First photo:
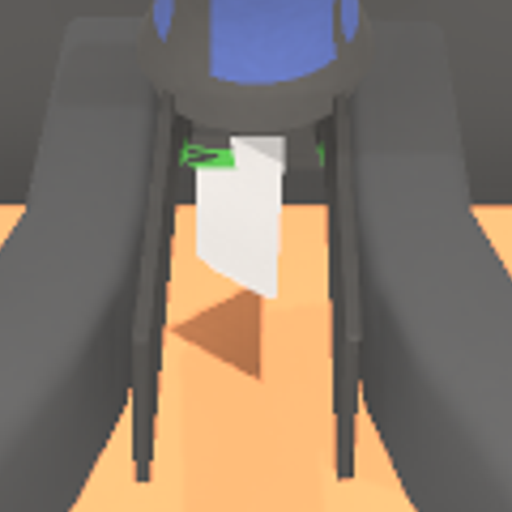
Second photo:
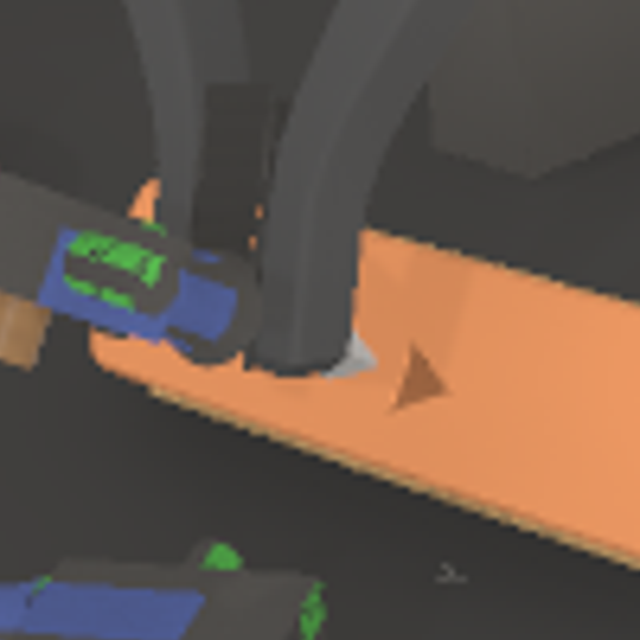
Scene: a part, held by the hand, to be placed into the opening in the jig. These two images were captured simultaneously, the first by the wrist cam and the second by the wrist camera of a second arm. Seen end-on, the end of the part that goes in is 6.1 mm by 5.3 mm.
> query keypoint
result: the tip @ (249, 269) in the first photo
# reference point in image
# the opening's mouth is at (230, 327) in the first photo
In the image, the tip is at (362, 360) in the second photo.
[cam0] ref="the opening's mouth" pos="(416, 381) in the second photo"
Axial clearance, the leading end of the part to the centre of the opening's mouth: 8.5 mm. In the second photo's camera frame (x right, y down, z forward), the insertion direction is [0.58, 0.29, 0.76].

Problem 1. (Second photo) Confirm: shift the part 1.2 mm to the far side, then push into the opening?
No. That move goes the wrong way. Shift the part 1.2 mm to the near side. Then guide it straight in.
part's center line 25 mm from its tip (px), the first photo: (256, 39)
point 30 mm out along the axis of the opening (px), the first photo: (234, 72)
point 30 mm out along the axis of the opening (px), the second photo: (240, 320)
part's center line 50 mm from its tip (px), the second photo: (37, 246)
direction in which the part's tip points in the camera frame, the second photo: [0.58, 0.29, 0.76]
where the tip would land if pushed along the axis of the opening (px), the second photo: (409, 376)
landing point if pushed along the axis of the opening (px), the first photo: (248, 331)

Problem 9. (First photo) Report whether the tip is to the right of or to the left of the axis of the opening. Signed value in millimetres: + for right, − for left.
1.2

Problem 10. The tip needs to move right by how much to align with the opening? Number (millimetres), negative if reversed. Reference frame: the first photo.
-1.2
